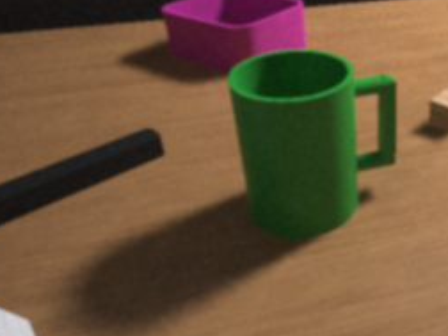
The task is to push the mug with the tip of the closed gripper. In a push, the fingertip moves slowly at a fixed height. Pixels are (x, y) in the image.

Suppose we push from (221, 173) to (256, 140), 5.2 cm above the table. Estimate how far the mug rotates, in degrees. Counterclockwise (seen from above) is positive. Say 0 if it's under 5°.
-25
